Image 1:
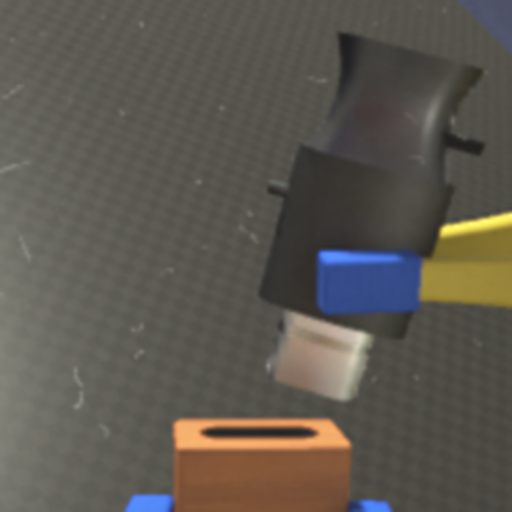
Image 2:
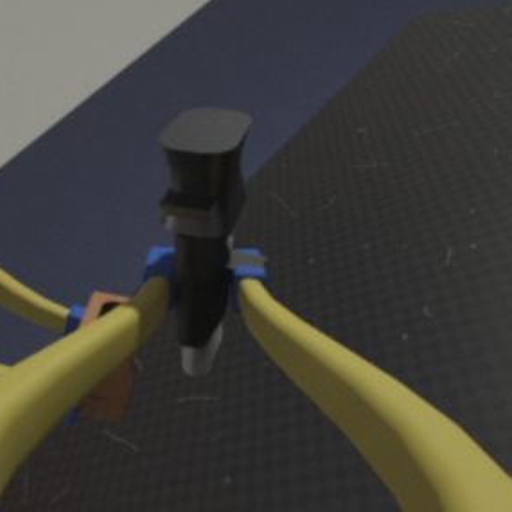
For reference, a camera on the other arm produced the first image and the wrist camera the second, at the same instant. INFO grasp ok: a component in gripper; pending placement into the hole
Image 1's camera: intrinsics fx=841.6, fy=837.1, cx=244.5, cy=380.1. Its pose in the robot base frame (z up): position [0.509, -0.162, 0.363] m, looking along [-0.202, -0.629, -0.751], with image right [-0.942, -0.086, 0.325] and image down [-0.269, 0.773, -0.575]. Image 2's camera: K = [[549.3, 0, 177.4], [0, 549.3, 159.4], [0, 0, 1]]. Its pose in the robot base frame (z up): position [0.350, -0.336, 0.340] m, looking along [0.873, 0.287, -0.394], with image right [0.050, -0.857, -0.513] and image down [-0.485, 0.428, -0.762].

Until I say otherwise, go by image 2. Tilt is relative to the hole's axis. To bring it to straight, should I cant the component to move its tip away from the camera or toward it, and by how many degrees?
Tip toward the camera, 12°

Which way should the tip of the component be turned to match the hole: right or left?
Left

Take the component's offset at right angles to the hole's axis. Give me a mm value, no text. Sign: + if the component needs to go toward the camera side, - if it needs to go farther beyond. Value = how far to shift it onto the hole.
-13.4

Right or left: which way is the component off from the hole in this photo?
It's off to the right.

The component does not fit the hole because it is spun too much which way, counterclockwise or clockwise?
clockwise

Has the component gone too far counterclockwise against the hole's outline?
No

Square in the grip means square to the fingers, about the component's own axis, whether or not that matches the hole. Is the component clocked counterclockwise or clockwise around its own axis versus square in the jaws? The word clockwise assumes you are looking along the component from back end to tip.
Clockwise
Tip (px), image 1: (309,385)
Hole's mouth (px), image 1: (259,432)
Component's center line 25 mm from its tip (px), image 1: (343,273)
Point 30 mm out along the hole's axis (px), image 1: (263,263)
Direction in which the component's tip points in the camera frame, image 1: [-0.25, 0.91, 0.34]
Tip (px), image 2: (202,352)
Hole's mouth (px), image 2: (112,317)
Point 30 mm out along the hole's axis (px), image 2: (128,227)
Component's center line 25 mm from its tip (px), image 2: (203,280)
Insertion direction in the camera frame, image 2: [-0.18, 0.96, 0.22]
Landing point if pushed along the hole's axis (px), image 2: (200,360)
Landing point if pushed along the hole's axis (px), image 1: (309,397)

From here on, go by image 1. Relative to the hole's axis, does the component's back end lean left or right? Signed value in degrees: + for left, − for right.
-14

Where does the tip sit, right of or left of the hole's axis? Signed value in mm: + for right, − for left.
9.4

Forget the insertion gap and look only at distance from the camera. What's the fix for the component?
Move it toward the camera.
